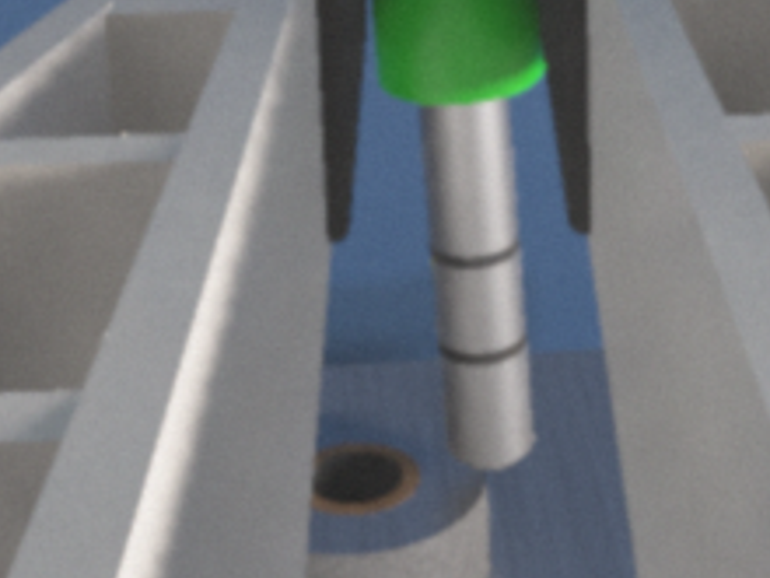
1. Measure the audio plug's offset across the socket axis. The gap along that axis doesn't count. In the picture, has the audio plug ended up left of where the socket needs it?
No
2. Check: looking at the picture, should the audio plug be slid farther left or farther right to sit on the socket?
Farther left
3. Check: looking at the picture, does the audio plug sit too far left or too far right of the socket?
Too far right
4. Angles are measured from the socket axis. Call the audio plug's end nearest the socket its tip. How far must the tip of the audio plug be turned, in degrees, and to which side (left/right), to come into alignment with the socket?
3 degrees, left
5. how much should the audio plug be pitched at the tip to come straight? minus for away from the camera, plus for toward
+2°
